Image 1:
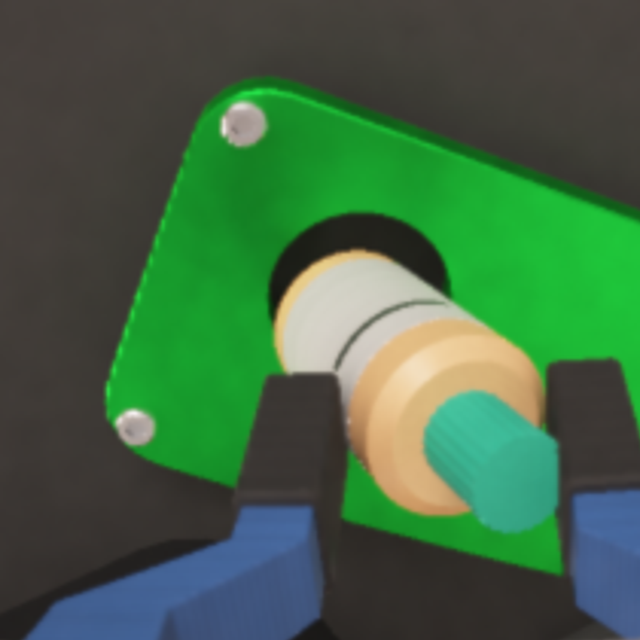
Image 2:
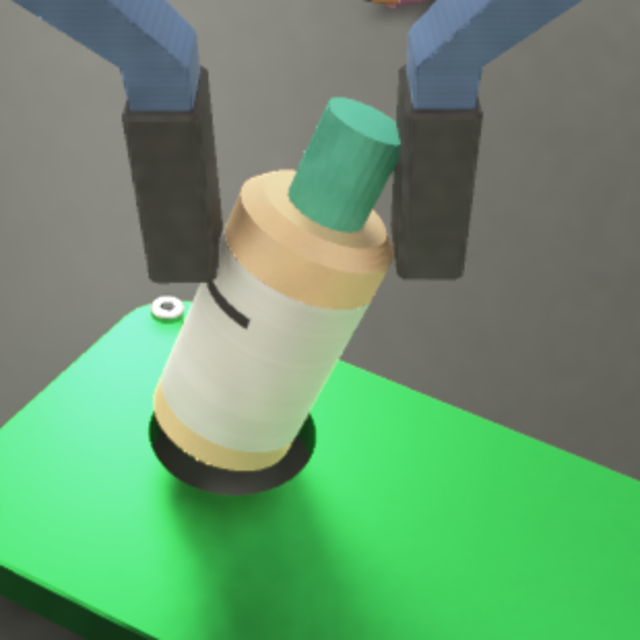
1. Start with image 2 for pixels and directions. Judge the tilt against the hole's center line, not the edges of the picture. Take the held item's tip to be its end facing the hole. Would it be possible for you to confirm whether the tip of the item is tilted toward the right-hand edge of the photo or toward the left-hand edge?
It is tilted toward the left-hand edge.
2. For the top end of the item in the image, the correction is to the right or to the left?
left
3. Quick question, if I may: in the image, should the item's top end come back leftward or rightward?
It should come back 16.8° leftward.
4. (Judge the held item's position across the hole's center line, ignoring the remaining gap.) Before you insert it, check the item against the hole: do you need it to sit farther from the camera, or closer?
Farther
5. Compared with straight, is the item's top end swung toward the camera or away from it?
The top end is swung away from the camera.
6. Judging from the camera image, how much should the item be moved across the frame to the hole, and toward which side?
2.1 mm toward the right
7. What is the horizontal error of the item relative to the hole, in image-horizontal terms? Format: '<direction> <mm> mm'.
left 2.1 mm
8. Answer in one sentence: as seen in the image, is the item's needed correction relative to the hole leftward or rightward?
Its needed correction is rightward.
